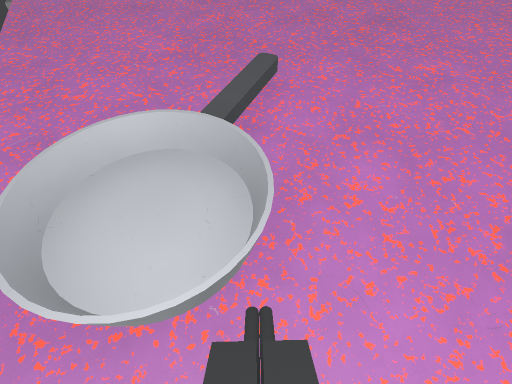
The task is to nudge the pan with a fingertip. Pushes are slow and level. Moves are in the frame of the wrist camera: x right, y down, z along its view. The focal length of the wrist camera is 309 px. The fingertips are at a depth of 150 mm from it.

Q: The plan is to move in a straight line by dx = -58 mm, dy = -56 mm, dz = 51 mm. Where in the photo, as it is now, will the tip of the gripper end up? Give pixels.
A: [169, 206]

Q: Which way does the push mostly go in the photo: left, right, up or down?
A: up

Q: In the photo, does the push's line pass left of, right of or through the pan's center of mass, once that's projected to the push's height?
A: Through it

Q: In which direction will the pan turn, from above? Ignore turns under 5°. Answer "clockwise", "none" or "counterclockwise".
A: none

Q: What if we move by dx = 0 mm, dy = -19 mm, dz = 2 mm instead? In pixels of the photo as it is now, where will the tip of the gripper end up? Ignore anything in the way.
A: [259, 285]
